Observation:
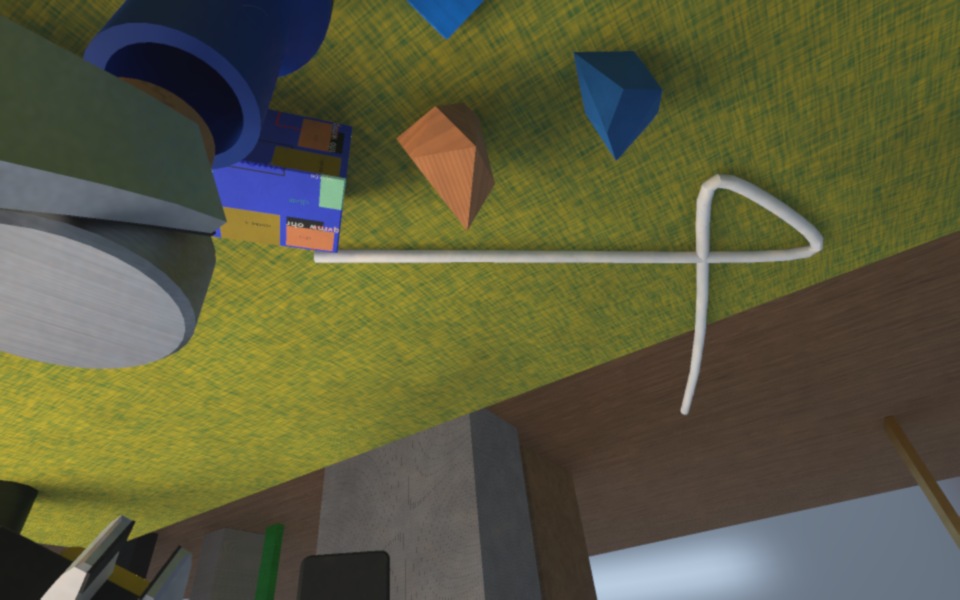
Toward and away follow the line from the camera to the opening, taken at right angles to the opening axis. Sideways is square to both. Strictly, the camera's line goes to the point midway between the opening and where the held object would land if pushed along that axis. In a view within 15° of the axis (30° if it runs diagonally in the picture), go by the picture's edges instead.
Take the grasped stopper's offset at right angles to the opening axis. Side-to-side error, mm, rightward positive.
-1 mm

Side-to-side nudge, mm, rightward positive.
1 mm

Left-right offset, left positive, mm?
1 mm
